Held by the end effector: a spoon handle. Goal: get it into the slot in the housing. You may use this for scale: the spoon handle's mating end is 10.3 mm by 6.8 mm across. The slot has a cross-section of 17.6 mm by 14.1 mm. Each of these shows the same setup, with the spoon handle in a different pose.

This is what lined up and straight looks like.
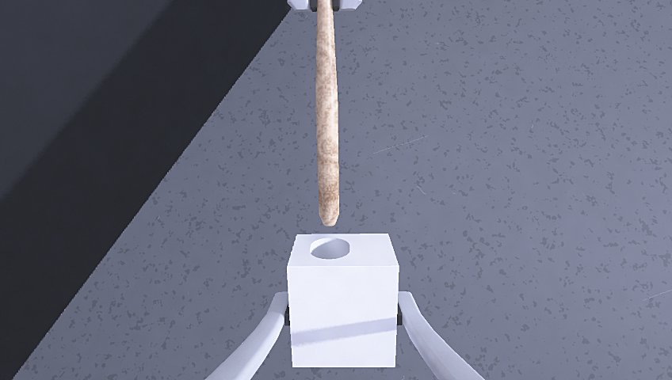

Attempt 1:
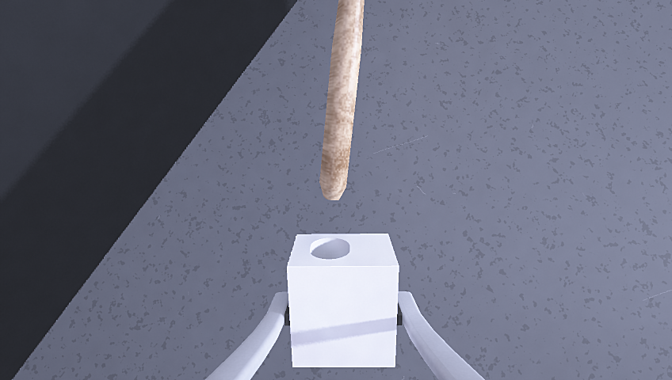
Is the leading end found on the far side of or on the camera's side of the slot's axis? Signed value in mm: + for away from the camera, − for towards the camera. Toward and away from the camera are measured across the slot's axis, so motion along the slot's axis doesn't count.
-15.3
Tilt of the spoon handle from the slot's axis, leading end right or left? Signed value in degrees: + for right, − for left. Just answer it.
-7
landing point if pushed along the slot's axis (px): [332, 268]
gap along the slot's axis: 23.3 mm

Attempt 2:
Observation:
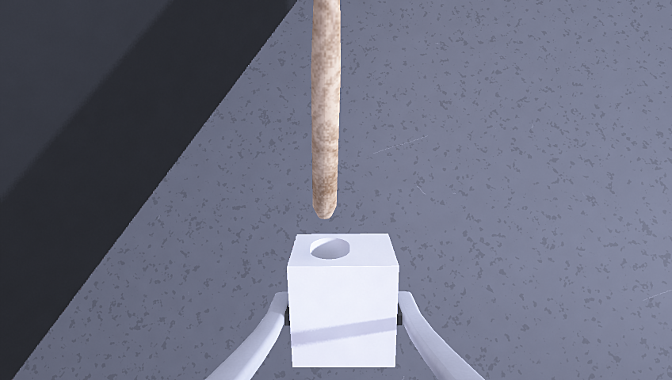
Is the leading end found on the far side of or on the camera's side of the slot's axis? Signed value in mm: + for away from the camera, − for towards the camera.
-16.0
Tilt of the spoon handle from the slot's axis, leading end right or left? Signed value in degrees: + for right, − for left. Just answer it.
-2
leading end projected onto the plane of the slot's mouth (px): [326, 270]
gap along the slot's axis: 18.8 mm

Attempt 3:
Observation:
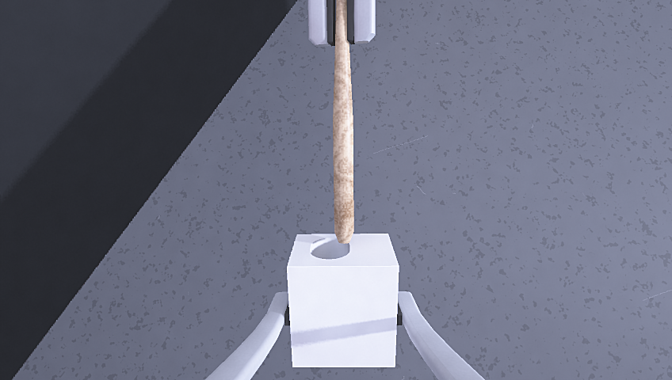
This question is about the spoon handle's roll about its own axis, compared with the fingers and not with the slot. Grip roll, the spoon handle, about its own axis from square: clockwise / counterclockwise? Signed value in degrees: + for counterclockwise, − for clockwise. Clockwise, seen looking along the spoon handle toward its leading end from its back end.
+15
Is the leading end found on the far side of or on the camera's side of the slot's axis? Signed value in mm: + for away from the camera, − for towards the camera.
+2.0
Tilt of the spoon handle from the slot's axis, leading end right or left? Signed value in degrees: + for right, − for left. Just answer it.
0
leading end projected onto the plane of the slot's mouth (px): [344, 245]
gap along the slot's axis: 1.7 mm

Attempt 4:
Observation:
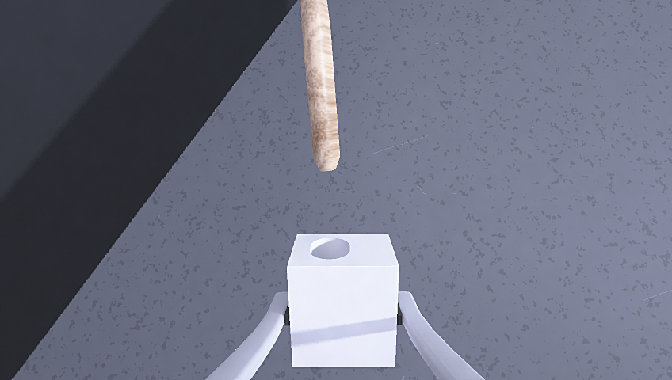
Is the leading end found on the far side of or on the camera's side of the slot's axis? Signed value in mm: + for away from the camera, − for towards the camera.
-5.6
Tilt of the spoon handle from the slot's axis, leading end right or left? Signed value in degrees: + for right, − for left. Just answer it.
+3
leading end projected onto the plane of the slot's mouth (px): [329, 254]
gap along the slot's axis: 29.6 mm

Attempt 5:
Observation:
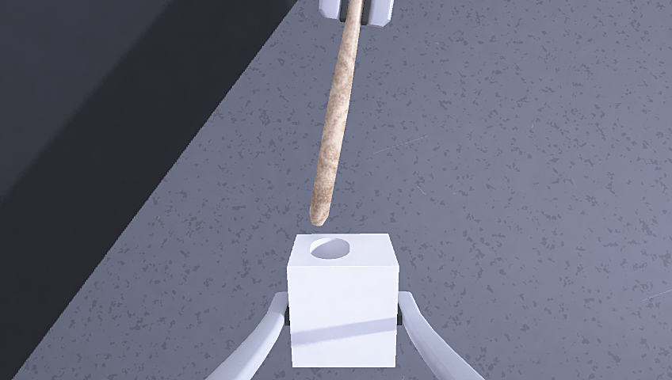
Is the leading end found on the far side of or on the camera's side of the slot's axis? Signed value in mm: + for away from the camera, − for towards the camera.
+5.2
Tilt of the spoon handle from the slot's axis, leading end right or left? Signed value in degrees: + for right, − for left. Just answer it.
-11
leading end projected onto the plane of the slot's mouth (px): [317, 242]
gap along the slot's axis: 7.7 mm

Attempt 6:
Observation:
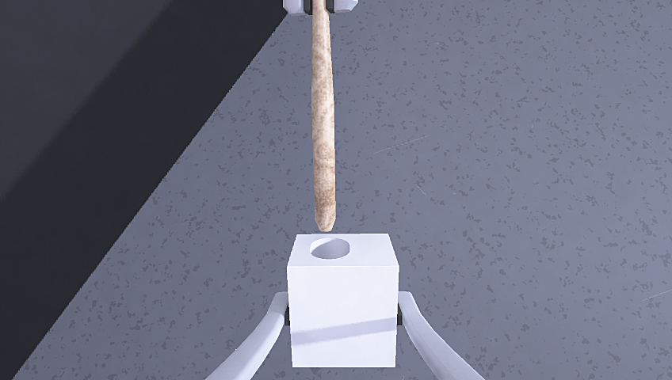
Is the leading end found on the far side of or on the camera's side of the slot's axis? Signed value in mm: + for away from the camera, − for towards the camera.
-2.0
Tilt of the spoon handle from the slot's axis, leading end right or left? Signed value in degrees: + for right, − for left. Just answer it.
0
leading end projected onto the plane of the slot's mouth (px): [326, 250]
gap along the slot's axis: 8.3 mm

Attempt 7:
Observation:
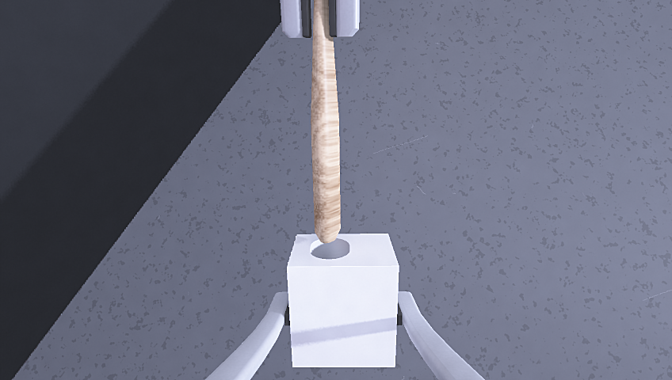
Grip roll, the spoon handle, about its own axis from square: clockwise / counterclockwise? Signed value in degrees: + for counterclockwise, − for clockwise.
-31
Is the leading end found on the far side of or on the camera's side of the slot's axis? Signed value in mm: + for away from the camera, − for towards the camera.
+1.6
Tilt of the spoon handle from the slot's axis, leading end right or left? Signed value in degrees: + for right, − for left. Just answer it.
0
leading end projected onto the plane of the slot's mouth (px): [328, 245]
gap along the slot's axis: 2.3 mm
